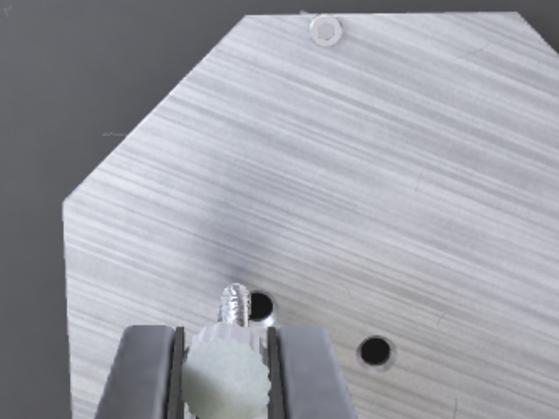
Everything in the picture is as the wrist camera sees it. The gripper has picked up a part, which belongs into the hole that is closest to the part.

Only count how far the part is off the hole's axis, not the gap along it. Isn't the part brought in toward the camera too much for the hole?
Yes
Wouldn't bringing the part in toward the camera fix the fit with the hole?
No
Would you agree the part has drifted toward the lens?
Yes
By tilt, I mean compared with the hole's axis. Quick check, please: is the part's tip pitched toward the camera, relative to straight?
No
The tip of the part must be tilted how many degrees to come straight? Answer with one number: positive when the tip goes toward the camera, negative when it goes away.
+7°
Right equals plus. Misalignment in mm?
-4.3 mm
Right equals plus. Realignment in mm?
4.3 mm
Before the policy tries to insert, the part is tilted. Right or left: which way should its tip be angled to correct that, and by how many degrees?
Left, 4 degrees
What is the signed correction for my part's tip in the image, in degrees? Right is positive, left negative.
-4°
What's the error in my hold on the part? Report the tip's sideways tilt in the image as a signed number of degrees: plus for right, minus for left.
4°
